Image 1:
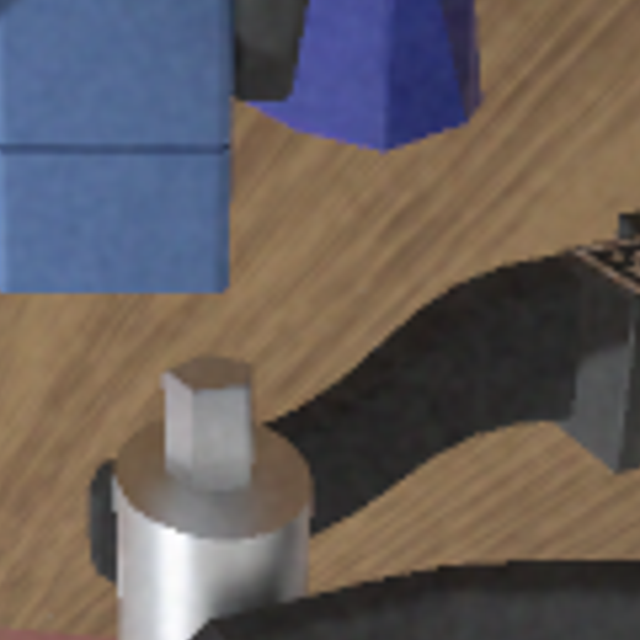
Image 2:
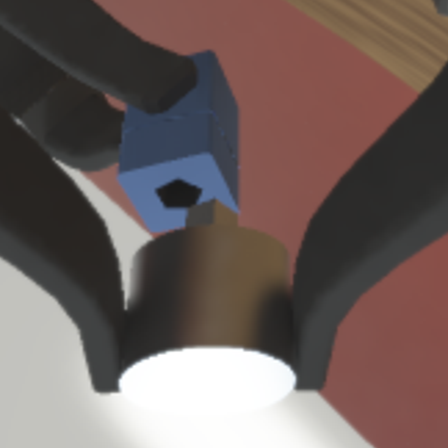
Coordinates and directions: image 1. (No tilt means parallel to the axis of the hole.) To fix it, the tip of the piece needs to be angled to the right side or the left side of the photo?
It needs to be angled to the right side.
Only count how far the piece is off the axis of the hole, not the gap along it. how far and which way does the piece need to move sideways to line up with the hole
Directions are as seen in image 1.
9.0 mm left
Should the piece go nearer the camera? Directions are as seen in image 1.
Yes
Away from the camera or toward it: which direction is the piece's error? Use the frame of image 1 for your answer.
Away from the camera.
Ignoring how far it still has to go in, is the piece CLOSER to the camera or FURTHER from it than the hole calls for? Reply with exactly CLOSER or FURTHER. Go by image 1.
FURTHER
